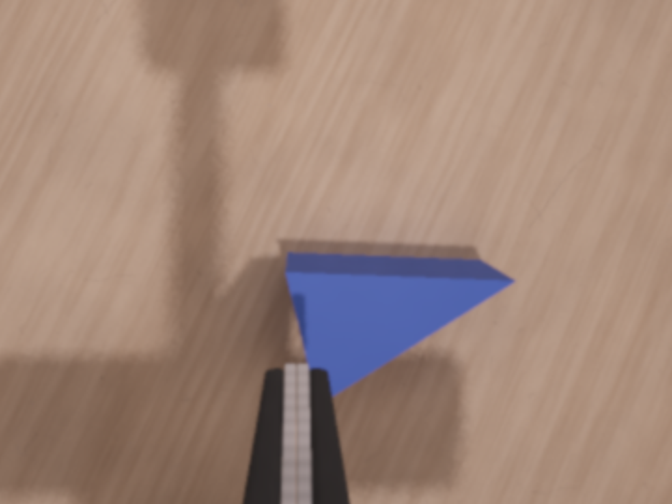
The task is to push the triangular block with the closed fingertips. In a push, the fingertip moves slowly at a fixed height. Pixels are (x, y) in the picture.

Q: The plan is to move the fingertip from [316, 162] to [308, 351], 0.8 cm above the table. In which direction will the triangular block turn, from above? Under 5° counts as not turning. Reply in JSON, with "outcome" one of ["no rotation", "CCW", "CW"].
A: {"outcome": "CCW"}
